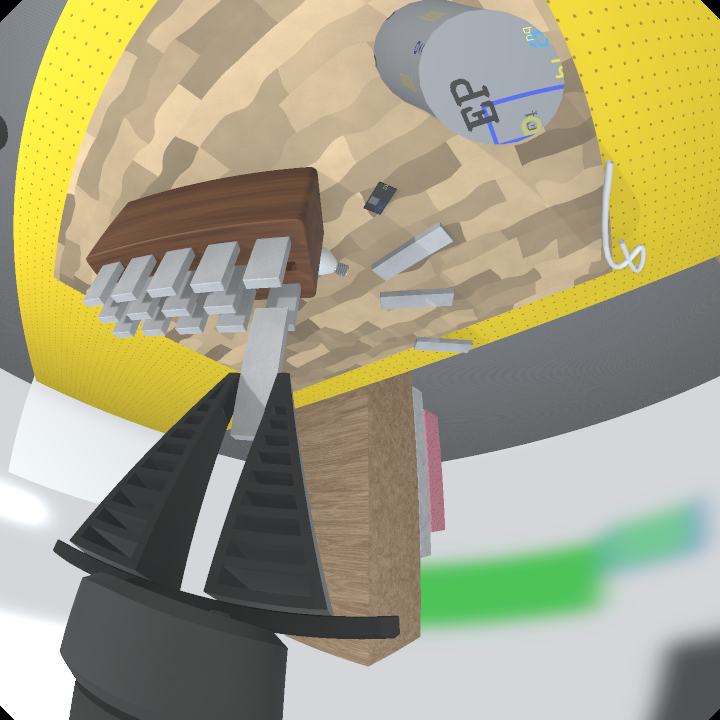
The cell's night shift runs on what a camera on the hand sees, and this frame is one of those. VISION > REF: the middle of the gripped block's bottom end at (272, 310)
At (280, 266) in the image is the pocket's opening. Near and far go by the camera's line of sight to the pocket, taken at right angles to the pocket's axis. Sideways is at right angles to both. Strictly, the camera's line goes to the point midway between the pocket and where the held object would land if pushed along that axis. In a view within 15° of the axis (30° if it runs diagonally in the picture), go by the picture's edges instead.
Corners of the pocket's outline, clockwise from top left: (263, 263), (294, 261), (297, 270), (266, 272)
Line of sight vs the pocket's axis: 45 deg
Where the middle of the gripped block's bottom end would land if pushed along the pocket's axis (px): (281, 272)
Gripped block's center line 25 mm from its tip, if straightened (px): (265, 346)
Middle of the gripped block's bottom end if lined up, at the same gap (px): (271, 305)

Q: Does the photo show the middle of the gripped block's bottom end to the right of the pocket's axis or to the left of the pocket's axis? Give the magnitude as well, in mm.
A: 1.7 mm right

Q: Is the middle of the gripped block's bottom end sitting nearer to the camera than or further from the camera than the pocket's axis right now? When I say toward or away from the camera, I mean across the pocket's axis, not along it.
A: Further

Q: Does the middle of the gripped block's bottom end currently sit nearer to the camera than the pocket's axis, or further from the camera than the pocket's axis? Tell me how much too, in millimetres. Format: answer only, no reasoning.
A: 4.4 mm further

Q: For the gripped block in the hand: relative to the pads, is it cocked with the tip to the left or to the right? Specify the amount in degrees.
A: 0 deg
